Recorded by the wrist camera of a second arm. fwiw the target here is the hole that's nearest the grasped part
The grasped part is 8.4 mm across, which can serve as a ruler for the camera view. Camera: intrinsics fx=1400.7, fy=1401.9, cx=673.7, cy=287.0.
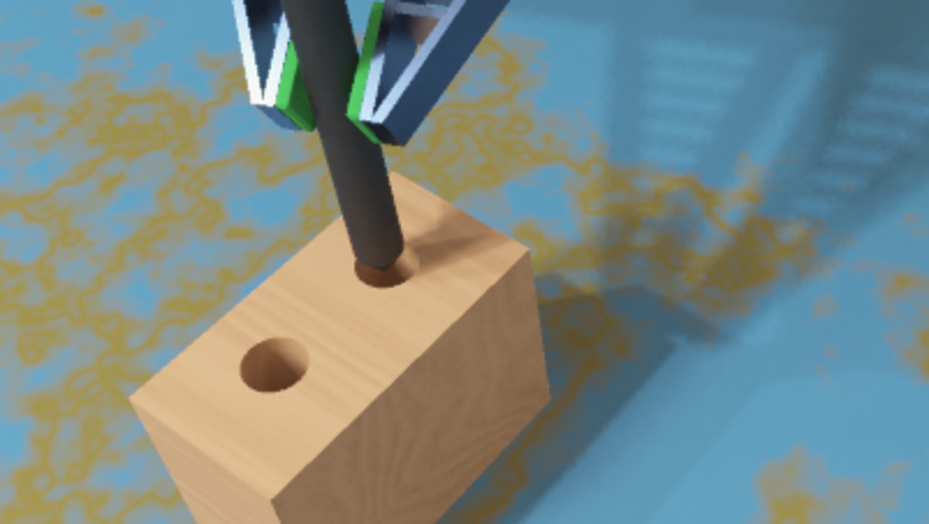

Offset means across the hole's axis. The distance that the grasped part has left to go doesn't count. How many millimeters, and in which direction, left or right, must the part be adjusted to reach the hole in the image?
0.6 mm, right
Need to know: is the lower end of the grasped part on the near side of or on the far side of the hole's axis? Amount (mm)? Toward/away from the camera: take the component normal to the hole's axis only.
Near side, 1.3 mm
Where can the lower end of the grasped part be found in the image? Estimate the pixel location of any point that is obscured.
(384, 267)
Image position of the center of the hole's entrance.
(386, 263)
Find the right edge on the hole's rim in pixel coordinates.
(419, 255)
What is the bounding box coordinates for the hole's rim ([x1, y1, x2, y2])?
[354, 238, 419, 288]
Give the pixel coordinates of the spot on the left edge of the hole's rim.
(354, 271)
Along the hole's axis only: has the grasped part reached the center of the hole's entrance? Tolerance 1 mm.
Yes
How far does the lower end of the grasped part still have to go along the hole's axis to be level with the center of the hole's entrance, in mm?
0.7 mm
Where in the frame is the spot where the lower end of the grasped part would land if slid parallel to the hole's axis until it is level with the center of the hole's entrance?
(384, 269)
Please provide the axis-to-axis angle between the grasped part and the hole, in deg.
0°
